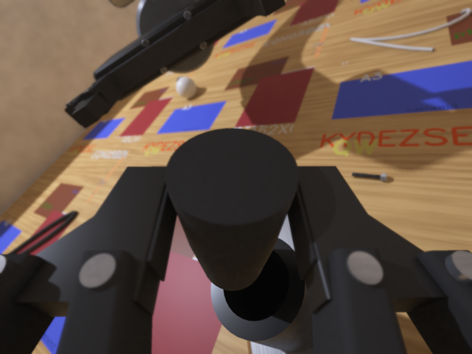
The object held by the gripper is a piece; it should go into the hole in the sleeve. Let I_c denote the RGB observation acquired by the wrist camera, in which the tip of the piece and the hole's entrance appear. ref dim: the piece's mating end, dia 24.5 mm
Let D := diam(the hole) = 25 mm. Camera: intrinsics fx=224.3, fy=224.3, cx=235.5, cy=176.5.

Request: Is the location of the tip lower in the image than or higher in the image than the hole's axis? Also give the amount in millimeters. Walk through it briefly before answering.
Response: Tip at (232, 258), hole at (254, 280)
Gap along the axis ≈ 10.4 mm
Pushed straight in, it lands at (244, 268)
Its miss has a component of 12.8 px toward the top of the picture
Scale that way ≈ 2.84 px/mm
Offset = 12.8 / 2.84 = 4.5 mm
Answer: 4.5 mm higher
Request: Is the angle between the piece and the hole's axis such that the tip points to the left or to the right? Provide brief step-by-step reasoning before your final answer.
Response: Tip at (232, 258)
30 mm back along its center line: (232, 208)
If it were straight, that would be at (182, 216)
The difference has a component of 45.8 px to the right
At about 3.63 px/mm, that's 45.8 / 3.63 = 12.6 mm
Its rear end leans asin(12.6 / 30) = 25° that way, so its tip points to the left
Answer: Left
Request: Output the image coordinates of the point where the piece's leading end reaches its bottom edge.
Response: (232, 290)
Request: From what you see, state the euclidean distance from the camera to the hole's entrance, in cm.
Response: 8.8 cm
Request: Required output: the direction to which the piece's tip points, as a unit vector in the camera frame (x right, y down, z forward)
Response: [-0.01, 0.68, 0.74]
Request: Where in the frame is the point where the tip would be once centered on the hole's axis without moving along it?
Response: (242, 270)
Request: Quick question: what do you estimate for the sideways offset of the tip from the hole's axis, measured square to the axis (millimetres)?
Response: 5.9
